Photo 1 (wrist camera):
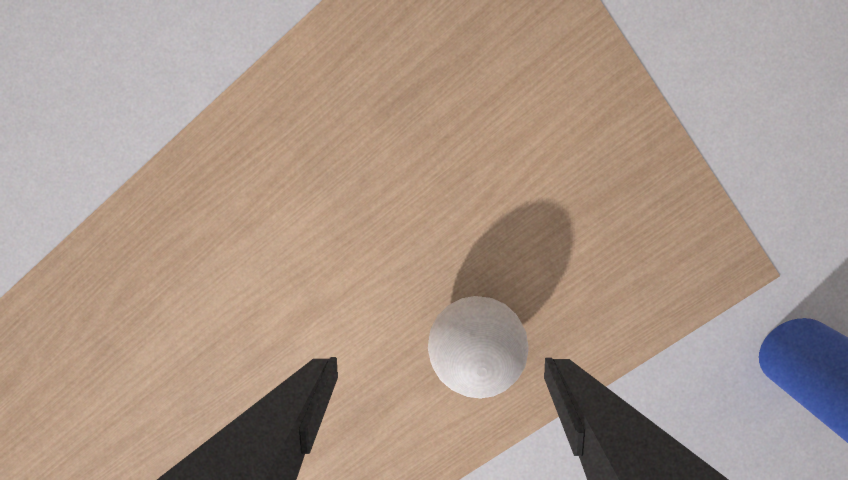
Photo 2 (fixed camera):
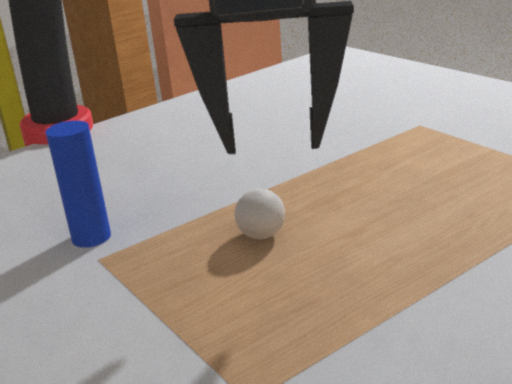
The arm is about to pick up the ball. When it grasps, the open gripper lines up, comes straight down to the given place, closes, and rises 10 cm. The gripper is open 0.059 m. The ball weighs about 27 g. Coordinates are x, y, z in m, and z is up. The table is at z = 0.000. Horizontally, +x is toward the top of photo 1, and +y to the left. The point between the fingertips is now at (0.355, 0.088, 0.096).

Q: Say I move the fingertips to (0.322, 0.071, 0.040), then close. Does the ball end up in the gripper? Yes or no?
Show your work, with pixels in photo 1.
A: Open fingertips: (409, 369) and (552, 369)
Their height above the table: 0.040 m
Way in: clear.
The fingers overlap it by 0.004 m from their tips.
They meet a corner or a slope.
That's too steep for friction to hold.
Answer: No
